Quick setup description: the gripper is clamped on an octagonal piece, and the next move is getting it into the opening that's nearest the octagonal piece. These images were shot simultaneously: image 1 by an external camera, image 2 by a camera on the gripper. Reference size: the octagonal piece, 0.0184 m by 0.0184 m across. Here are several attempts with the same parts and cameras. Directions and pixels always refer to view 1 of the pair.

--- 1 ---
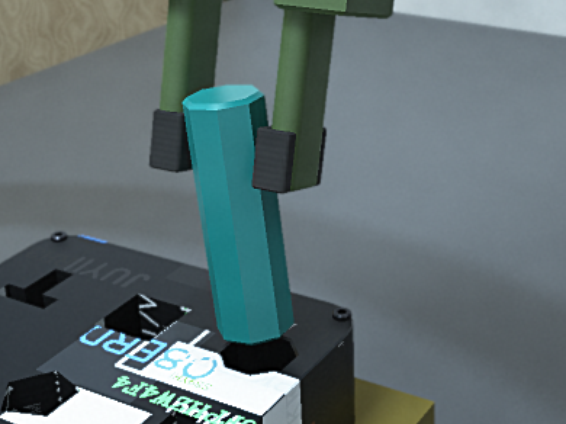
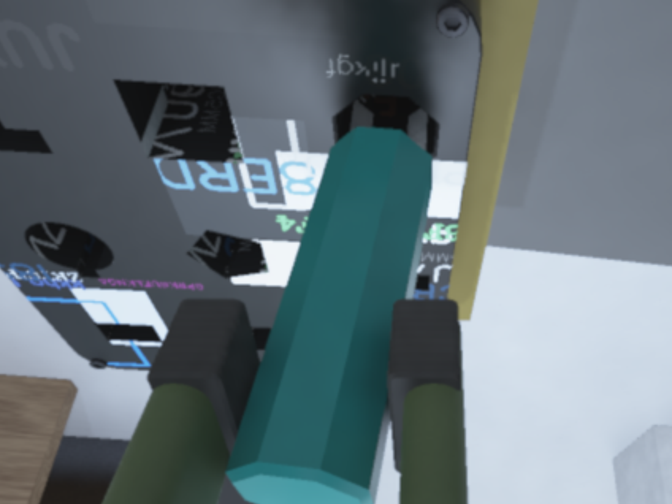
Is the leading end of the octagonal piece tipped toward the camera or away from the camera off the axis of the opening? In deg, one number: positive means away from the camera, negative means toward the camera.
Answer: -5
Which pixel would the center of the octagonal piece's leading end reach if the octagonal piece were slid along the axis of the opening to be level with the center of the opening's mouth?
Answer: (257, 352)
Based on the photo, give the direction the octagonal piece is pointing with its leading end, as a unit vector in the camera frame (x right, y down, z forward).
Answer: [0.13, 0.93, 0.35]
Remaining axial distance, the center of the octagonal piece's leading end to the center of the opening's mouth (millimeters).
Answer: 7 mm

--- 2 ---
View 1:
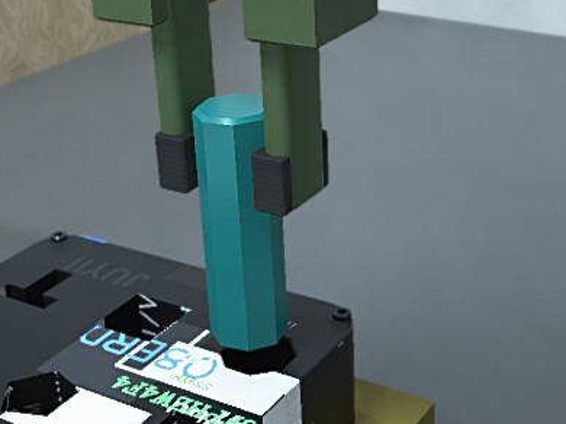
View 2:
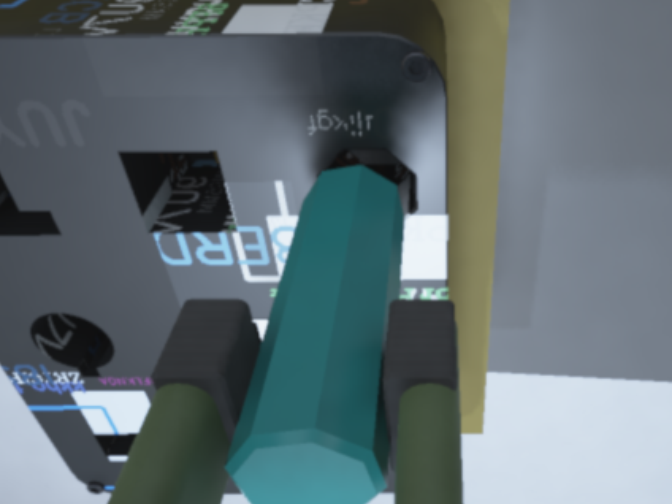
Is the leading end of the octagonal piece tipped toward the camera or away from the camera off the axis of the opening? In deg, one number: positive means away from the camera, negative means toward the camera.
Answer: 0
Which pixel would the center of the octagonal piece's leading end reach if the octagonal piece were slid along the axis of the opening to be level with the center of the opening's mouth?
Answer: (250, 350)
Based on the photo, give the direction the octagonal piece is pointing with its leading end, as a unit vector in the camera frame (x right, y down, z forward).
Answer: [0.06, 0.90, 0.44]
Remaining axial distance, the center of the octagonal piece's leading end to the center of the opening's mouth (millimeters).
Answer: 5 mm

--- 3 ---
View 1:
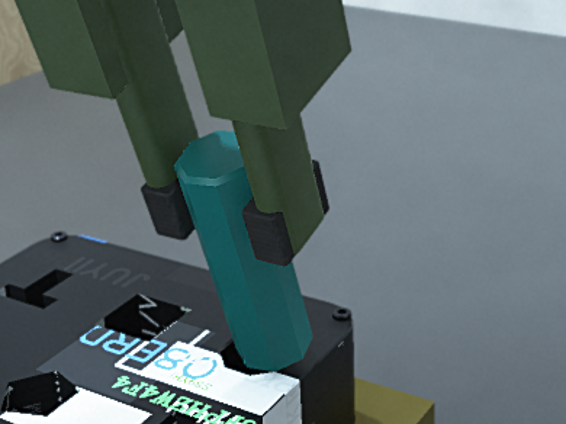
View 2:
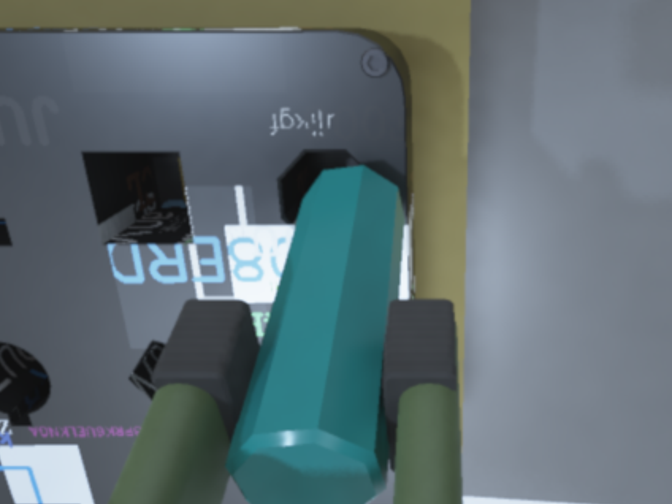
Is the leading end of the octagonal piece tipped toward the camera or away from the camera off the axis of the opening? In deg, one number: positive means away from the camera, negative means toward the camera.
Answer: 14
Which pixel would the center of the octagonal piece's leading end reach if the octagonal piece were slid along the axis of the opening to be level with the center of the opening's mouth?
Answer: (276, 359)
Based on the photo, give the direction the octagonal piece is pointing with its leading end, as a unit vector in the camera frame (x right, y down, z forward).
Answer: [0.22, 0.74, 0.63]
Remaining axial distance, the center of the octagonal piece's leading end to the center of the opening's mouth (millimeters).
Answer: 4 mm
